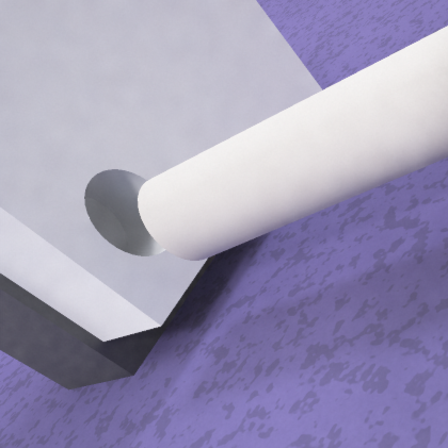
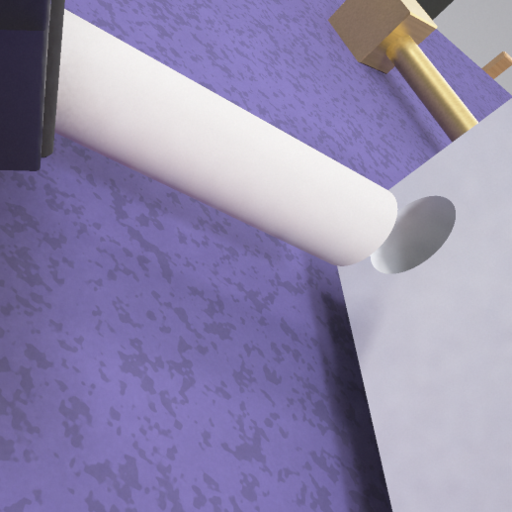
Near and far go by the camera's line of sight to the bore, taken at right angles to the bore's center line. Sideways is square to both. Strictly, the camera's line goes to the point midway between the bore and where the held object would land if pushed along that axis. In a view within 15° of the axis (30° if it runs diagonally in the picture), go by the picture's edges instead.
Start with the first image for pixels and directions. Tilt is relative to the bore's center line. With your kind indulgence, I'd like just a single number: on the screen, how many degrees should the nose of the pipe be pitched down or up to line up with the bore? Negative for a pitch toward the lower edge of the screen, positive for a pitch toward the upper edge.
+2°
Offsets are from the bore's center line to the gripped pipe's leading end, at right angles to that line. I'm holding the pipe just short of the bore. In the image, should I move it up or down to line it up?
up
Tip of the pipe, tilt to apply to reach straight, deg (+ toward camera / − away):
-6°
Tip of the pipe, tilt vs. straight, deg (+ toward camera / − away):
6°
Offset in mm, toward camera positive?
-1.0 mm
